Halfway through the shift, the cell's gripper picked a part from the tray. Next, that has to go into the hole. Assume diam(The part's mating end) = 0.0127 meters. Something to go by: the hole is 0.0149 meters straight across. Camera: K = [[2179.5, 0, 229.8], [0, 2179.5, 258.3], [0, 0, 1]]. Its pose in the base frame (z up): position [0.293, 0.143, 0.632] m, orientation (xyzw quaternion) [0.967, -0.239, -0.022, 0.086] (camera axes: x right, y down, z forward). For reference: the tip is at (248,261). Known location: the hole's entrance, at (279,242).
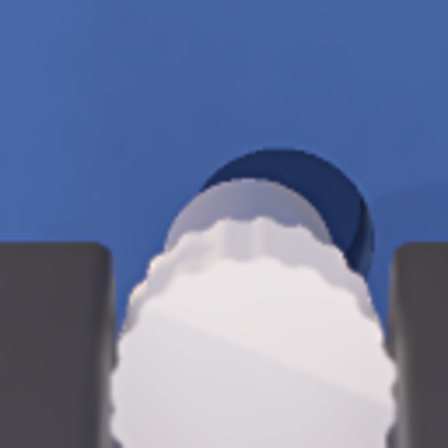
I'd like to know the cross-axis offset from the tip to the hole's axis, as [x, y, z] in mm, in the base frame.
[2.2, -1.0, 0.0]

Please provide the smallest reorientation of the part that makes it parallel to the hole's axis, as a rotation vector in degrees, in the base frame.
[0, 0, 0]

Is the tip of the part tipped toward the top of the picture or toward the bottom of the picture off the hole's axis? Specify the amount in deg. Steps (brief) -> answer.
Tip at (248,261)
30 mm back along its center line: (251,347)
If it were straight, that would be at (252,348)
The difference has a component of 0.9 px toward the top of the picture
At about 15.95 px/mm, that's 0.9 / 15.95 = 0.1 mm
Its rear end leans asin(0.1 / 30) = 0° that way
Final answer: 0 degrees

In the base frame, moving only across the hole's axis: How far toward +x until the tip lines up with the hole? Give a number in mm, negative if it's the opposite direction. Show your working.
Move to the right ≈ 2.4 mm, along [0.88, -0.47, 0.00]
Move toward the bottom of the picture ≈ -0.2 mm, along [-0.47, -0.88, 0.00]
x: 2.4 × 0.88 + -0.2 × -0.47 = 2.2 mm
Final answer: 2.2

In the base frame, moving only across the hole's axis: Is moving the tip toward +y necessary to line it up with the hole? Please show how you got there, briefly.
Move to the right ≈ 2.4 mm, along [0.88, -0.47, 0.00]
Move toward the bottom of the picture ≈ -0.2 mm, along [-0.47, -0.88, 0.00]
y: 2.4 × -0.47 + -0.2 × -0.88 = -1.0 mm
Final answer: no

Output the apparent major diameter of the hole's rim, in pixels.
190 px

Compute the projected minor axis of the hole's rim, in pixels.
186 px

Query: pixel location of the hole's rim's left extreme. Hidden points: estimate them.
(183,242)

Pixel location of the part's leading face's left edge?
(172,261)

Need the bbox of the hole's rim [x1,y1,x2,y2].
[184, 148, 374, 335]

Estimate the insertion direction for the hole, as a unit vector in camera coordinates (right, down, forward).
[0.00, -0.18, 0.98]

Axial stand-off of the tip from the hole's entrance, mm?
Unclear from nearly end-on: roughly 0 to 16 mm. A look from the side would help.

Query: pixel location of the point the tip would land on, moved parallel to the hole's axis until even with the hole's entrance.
(248,245)
